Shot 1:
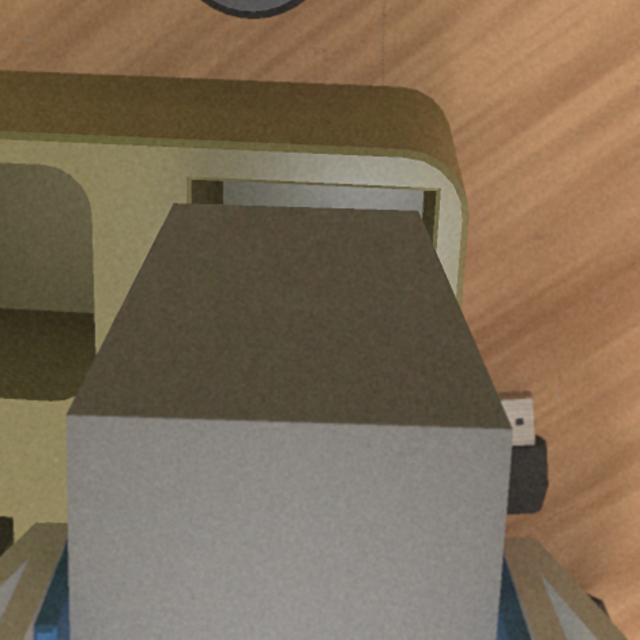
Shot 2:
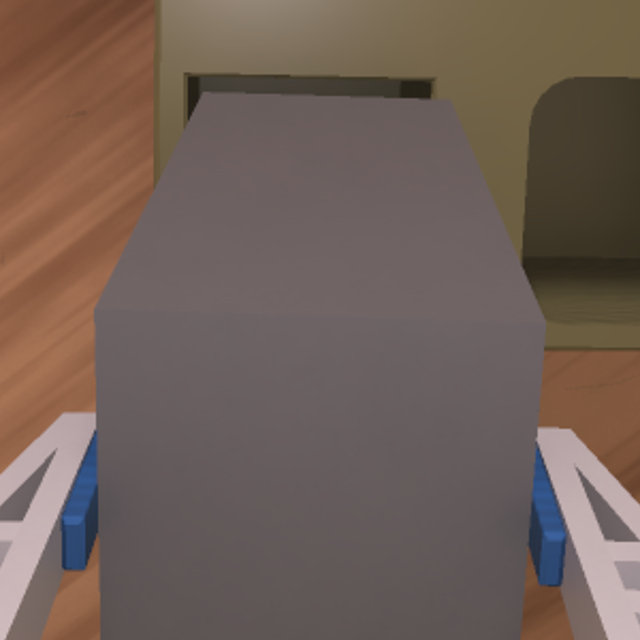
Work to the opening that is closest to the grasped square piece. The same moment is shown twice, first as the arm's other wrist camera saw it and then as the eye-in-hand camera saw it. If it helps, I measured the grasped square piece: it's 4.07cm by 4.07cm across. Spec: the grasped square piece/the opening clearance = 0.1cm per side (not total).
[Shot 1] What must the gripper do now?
Tilt the grasped square piece's tail end 3 degrees to the left and 5 degrees further from the camera, pivoting on its tip. Shift the grasped square piece 2.1 mm to the right. Then push it straight in.
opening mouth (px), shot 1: [308, 301]
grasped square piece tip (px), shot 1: [292, 323]
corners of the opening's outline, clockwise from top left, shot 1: [190, 180], [436, 192], [421, 415], [190, 401]
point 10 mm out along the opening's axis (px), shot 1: [305, 322]
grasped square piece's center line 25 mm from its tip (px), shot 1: [290, 375]
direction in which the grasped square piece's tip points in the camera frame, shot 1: [0.01, -0.25, 0.97]
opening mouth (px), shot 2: [307, 199]
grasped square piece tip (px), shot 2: [323, 213]
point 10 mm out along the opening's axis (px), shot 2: [310, 212]
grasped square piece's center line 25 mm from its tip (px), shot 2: [321, 267]
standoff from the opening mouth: 10.6 mm
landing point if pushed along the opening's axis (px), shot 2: [319, 198]
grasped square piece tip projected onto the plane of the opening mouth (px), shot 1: [296, 300]
